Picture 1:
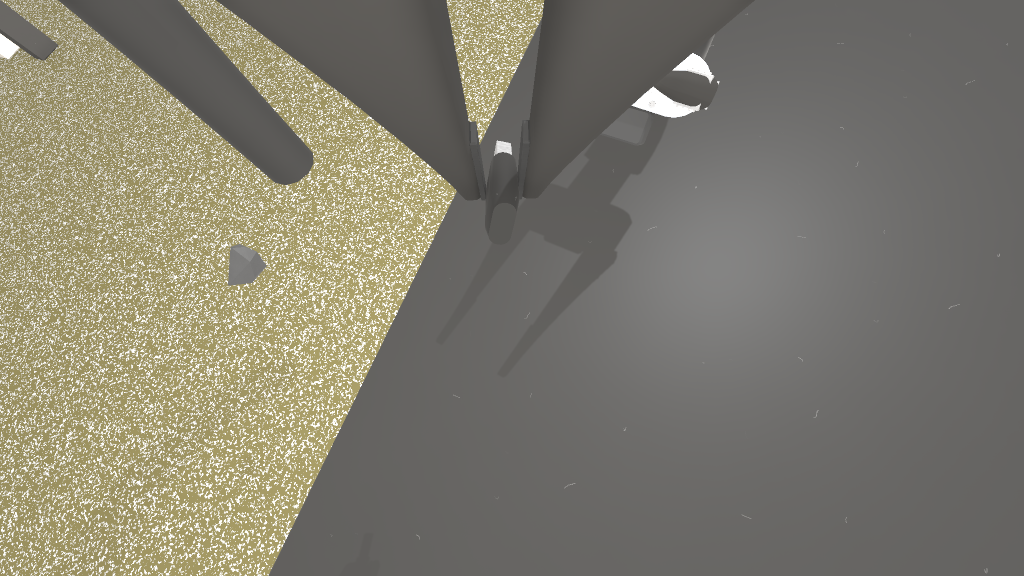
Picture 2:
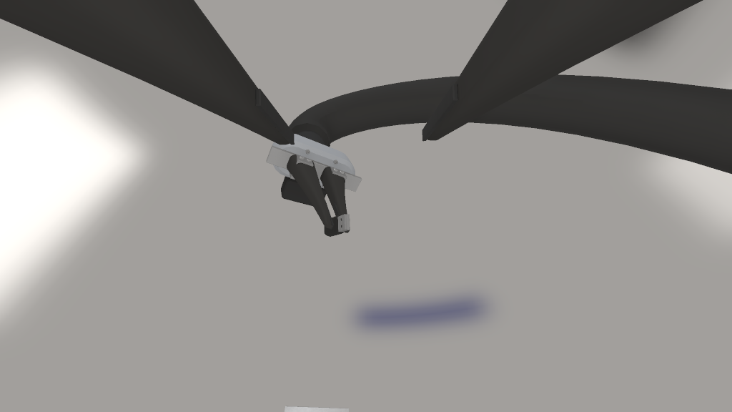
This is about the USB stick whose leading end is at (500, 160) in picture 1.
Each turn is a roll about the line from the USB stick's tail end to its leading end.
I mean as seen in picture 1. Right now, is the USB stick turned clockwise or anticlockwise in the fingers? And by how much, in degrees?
clockwise, 12 degrees
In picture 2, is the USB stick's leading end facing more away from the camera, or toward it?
toward
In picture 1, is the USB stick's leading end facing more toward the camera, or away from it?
away
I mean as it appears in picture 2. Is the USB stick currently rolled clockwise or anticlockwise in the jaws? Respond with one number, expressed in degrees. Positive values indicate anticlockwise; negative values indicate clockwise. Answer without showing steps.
12
